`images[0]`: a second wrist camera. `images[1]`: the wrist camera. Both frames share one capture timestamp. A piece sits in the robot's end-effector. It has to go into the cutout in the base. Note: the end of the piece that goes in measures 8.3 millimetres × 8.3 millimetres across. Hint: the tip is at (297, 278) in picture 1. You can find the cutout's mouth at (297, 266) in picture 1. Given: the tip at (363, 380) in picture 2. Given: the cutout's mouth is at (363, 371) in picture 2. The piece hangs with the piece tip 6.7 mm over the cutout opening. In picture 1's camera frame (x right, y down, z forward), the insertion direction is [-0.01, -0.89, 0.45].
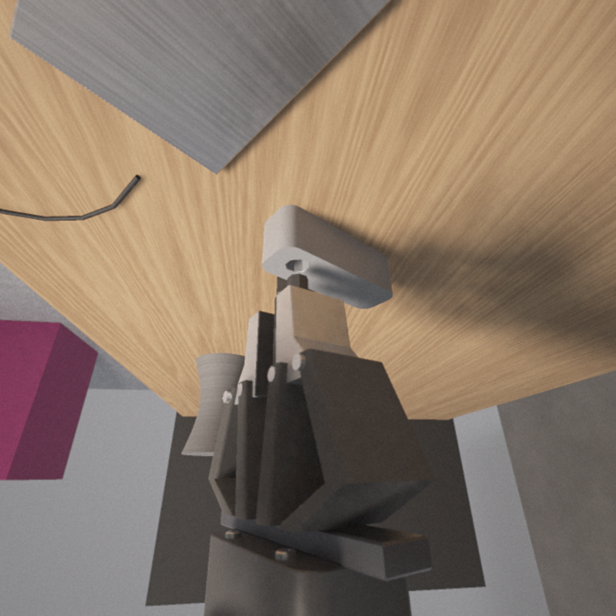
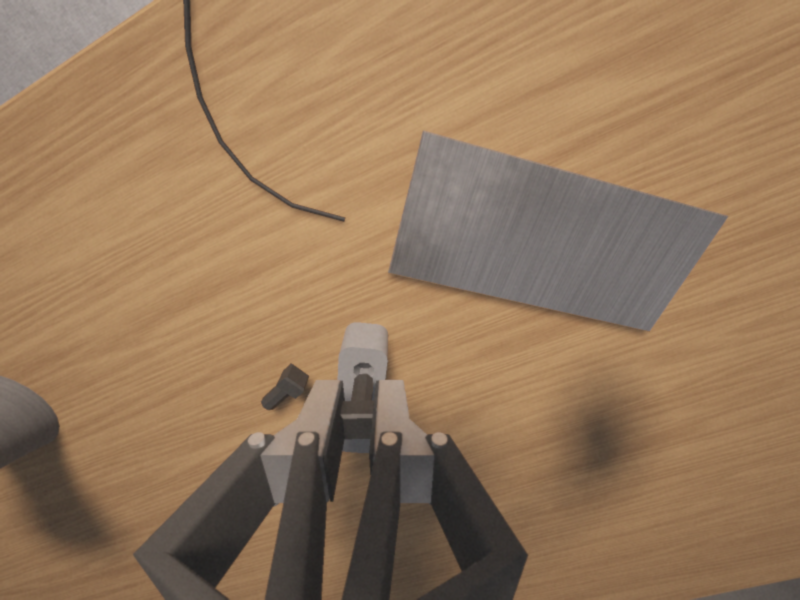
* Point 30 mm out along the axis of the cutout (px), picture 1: (296, 331)
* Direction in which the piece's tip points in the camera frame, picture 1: [0.00, -0.89, 0.46]
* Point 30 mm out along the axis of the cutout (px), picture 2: (356, 421)
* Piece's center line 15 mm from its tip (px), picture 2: (361, 404)
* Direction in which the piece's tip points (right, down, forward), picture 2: [-0.02, -0.43, 0.90]
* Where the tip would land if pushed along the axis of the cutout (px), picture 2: (365, 371)
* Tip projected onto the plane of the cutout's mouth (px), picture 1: (298, 265)

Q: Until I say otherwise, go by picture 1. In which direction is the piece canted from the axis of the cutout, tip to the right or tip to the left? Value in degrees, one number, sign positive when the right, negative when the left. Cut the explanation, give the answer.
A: 1

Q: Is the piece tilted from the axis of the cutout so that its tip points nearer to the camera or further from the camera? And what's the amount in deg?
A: 1 degree further

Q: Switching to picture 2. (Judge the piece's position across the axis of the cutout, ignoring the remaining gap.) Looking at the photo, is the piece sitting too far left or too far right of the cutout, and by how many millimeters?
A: Too far right, 0.7 mm

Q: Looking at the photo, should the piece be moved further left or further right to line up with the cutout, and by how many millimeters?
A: Further left, 0.7 mm
